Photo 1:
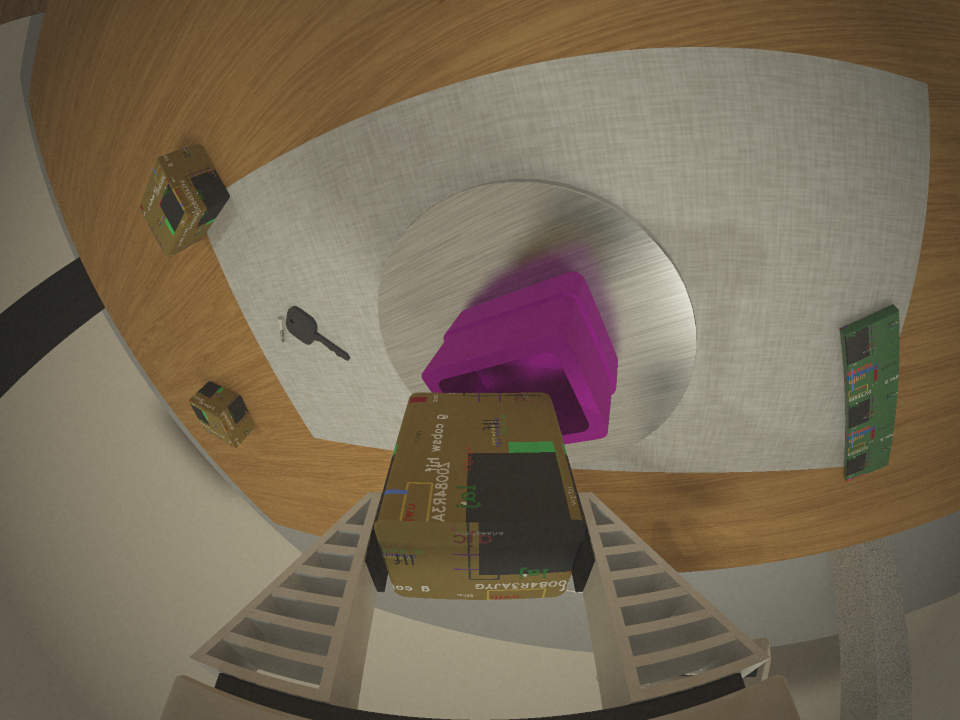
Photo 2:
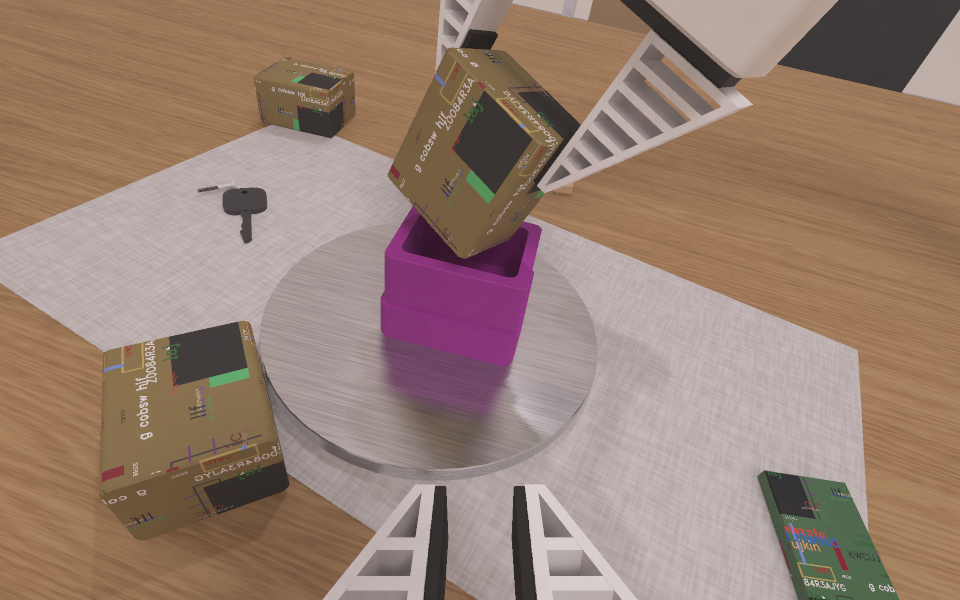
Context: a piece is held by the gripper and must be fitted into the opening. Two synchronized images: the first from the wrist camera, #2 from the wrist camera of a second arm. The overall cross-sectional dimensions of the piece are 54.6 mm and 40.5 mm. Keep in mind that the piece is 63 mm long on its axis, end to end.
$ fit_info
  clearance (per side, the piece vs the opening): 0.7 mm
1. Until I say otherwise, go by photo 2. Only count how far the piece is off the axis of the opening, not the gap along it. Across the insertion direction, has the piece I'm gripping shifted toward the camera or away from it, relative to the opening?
It has shifted away from the camera.
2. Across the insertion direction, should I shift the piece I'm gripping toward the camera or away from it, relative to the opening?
I should shift it toward the camera.
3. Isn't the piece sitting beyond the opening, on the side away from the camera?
Yes
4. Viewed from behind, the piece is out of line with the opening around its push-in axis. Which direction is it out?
Clockwise
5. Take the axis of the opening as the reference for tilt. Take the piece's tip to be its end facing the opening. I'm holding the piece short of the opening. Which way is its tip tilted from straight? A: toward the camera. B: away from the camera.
B
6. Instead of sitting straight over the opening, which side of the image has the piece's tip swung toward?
Left
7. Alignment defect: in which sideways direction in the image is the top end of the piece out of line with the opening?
Right
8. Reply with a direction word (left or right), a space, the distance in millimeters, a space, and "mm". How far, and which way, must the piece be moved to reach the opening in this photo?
right 10 mm
